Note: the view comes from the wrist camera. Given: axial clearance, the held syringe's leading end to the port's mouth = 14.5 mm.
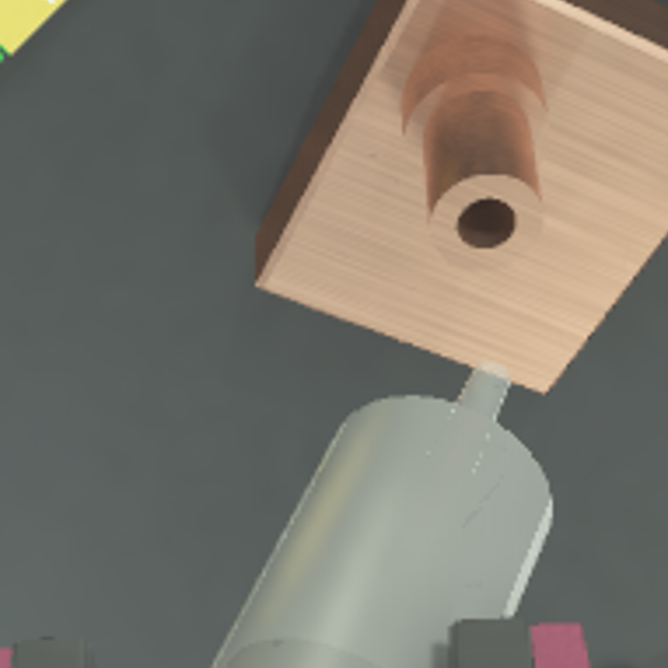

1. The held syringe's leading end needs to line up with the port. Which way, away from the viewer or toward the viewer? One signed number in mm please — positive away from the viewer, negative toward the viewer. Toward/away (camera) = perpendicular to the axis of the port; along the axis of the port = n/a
-7.7
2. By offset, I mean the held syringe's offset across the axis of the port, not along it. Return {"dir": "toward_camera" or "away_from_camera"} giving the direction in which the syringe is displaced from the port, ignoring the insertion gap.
{"dir": "away_from_camera"}
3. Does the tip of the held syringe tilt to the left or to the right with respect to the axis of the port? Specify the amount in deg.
21.6° right
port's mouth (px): [486, 224]
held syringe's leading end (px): [492, 376]
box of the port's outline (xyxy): [457, 198, 516, 249]
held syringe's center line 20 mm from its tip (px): [428, 511]
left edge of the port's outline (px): [457, 228]
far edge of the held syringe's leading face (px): [493, 391]
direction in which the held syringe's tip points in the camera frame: [0.37, -0.76, 0.53]
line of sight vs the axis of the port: 36.3°
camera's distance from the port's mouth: 17.6 cm
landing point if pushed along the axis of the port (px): [481, 285]
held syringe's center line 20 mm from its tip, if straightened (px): [508, 518]
